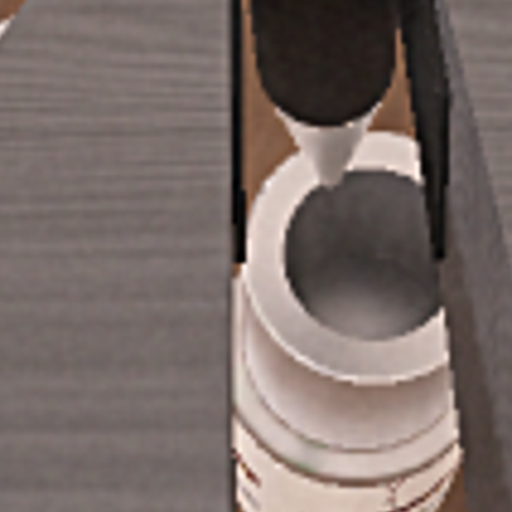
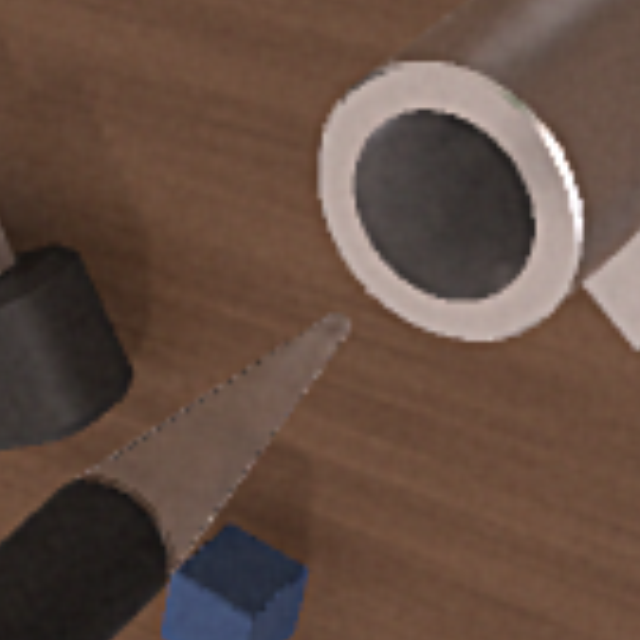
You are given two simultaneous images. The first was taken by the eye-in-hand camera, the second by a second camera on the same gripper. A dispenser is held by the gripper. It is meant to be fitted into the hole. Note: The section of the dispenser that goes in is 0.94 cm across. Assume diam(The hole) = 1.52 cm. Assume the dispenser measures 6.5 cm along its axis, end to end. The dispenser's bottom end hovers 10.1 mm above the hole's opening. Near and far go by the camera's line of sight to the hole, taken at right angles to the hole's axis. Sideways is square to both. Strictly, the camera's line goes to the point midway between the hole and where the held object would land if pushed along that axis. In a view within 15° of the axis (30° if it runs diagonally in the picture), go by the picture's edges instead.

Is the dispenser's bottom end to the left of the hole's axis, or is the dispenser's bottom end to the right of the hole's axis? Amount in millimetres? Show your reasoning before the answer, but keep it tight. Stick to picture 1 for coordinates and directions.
Tip at x=330, y=175, hole at x=371, y=253
Gap along the axis ≈ 10.1 mm
Pushed straight in, it lands at x=326, y=211
Its miss has a component of 50.5 px to the left
Scale that way ≈ 11.72 px/mm
Offset = 50.5 / 11.72 = 4.3 mm
So: 4.3 mm left
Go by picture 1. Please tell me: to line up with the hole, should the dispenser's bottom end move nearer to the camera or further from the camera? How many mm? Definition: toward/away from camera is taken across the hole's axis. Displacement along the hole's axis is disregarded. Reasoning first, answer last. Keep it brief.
Picture 1: tip at x=330, y=175, hole at x=371, y=253
Picture 2: tip at x=339, y=323, hole at x=441, y=207
Let g be the gap along the axis, d the offset away from picture 1's camera, and s the offset to the right in picture 1
s ≈ -4.3 mm
In picture 1 it looks 5.6 mm out along the axis: 0.27 g + 0.96 d + 0.04 s = 5.6
In picture 2 it looks 10.5 mm out along the axis: 0.67 g + 0.61 d - 0.43 s = 10.5
Solving: g = 10.0 mm, d = 3.2 mm
So: 3.2 mm nearer
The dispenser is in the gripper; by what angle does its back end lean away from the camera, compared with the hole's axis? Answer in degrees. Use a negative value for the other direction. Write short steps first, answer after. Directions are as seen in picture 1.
If it were straight, the dispenser would be seen about 17° from end-on
It's seen about 16° from end-on
Its back end leans 17 - 16 = 1° nearer to the camera, so its tip points further from the camera
So: -1
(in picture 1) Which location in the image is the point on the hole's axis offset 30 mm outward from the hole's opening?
x=390, y=143
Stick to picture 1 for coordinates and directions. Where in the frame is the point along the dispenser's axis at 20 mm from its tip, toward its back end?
x=327, y=99
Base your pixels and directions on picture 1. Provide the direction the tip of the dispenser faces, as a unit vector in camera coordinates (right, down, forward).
[0.06, 0.32, 0.94]
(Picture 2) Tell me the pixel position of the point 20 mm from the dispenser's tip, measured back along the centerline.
x=183, y=470
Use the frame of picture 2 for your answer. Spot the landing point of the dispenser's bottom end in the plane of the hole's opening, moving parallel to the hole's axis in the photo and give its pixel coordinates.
x=415, y=259
